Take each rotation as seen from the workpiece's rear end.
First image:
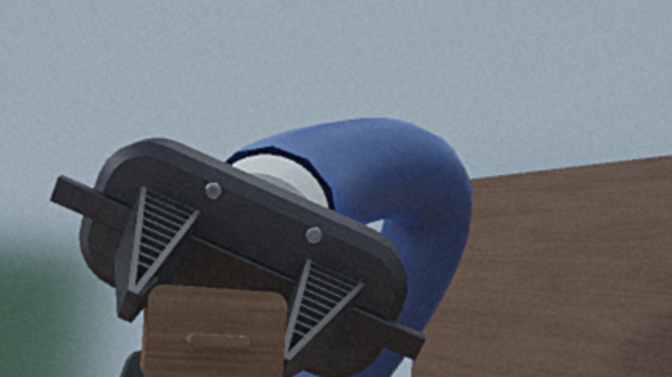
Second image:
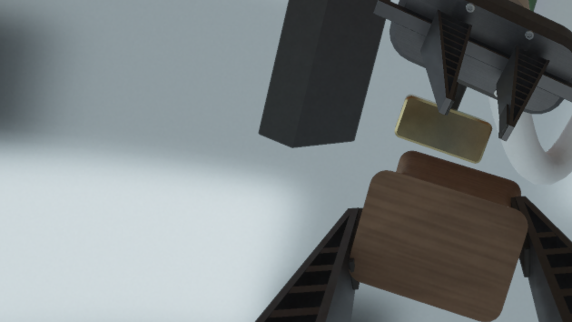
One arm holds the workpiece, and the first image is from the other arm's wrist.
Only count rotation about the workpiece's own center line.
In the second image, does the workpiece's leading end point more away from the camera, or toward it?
Away

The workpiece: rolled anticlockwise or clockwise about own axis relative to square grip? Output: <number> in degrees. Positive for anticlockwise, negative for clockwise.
-20
